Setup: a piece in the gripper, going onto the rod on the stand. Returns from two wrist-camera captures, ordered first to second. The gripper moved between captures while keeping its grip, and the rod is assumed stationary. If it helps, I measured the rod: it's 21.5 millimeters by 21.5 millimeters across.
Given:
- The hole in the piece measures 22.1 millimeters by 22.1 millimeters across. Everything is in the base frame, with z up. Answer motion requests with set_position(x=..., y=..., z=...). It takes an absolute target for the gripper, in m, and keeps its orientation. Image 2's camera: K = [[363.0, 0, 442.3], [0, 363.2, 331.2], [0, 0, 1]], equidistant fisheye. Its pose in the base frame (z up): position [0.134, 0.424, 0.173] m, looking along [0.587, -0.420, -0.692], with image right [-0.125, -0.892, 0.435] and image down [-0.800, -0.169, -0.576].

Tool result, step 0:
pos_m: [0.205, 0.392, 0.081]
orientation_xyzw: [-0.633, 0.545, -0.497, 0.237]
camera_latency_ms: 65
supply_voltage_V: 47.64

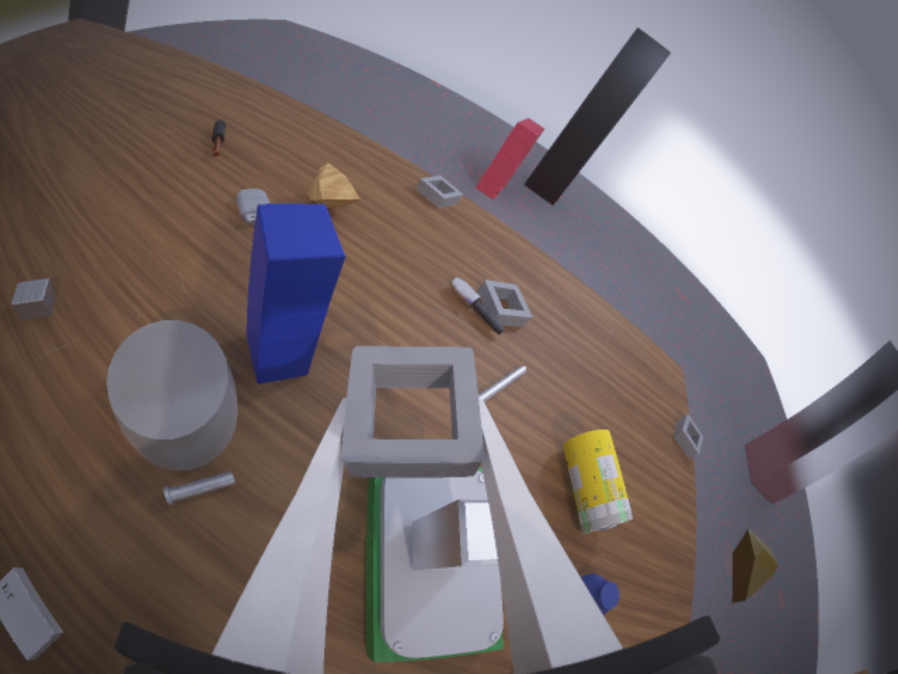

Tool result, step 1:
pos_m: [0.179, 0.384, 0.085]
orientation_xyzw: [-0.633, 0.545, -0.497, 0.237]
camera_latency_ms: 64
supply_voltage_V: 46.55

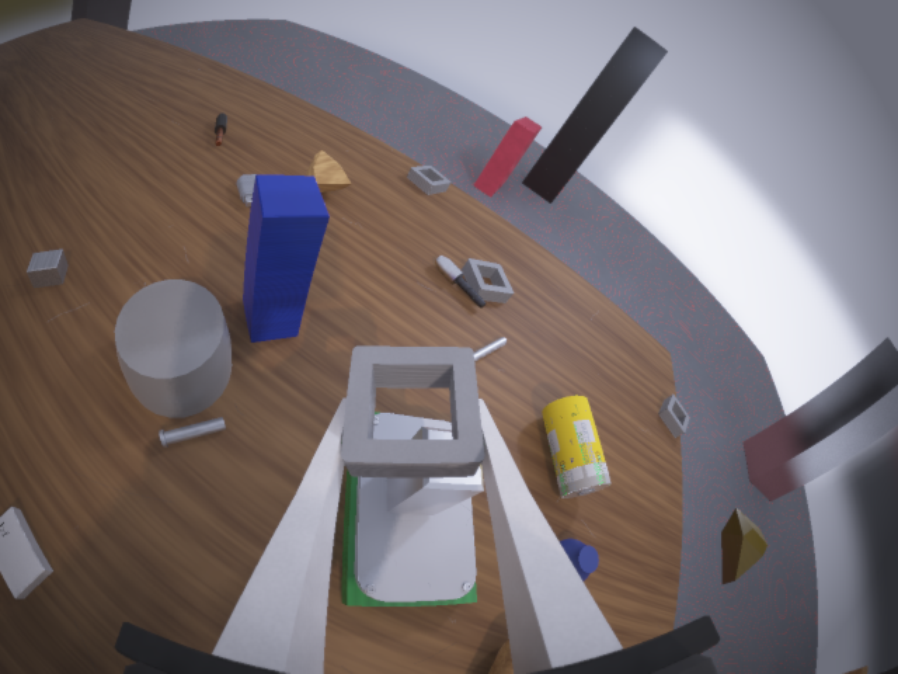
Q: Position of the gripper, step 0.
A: [0.205, 0.392, 0.081]

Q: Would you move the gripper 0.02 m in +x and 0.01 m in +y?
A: set_position(x=0.199, y=0.394, z=0.085)

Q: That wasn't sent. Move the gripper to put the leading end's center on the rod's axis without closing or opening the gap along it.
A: set_position(x=0.173, y=0.366, z=0.086)
